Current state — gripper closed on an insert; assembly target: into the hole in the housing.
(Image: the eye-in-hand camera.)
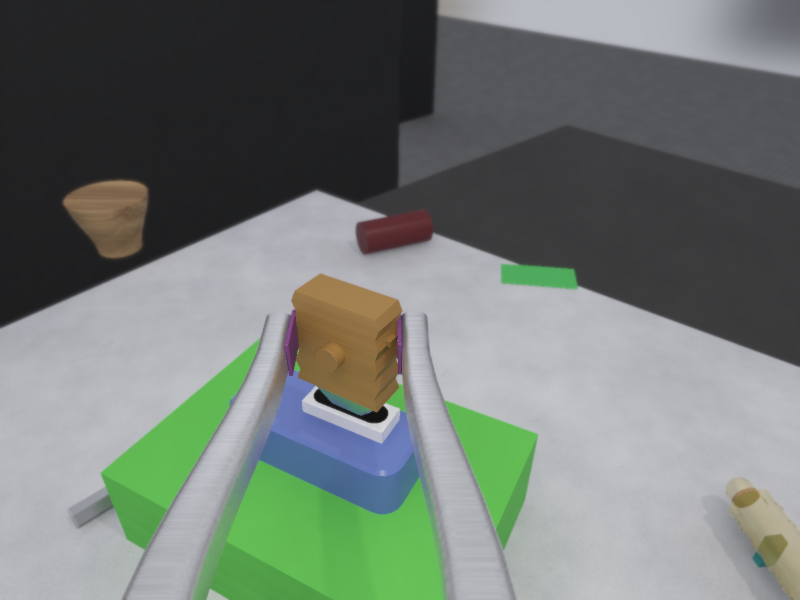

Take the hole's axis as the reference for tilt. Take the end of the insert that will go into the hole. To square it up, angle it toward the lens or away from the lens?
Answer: Away from the lens

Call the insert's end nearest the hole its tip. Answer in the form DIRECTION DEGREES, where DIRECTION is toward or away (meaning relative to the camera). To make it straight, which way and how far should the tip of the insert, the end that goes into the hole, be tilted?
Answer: away 2

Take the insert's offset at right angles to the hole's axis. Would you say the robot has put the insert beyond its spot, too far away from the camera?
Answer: No

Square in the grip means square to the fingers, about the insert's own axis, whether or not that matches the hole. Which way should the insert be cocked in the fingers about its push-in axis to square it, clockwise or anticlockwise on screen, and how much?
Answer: anticlockwise, 31°

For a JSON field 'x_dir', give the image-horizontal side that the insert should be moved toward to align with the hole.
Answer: right

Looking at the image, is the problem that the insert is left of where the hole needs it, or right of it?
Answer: It's left of it.

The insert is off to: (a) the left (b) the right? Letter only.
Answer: a

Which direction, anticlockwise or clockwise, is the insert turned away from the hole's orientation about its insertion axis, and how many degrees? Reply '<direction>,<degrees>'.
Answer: clockwise,3

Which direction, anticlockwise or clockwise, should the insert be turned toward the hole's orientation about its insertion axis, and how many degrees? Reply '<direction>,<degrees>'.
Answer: anticlockwise,3

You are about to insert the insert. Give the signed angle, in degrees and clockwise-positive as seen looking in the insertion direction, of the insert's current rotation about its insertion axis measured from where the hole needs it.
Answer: +3°
